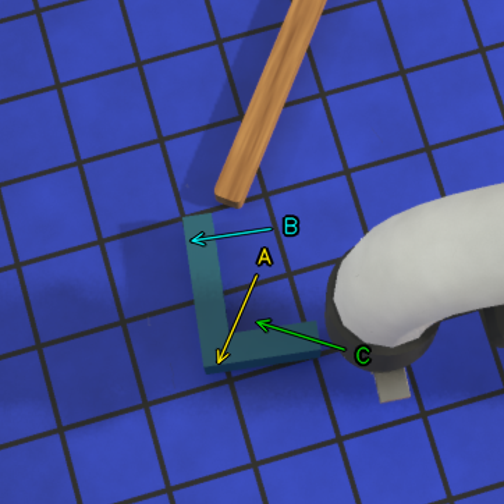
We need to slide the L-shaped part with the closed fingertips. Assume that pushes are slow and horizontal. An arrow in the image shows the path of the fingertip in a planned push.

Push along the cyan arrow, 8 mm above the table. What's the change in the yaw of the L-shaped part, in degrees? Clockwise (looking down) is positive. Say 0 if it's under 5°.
-19

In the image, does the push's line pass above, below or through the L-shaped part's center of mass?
Above it

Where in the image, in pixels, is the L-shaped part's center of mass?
[232, 312]

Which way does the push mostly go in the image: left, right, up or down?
left
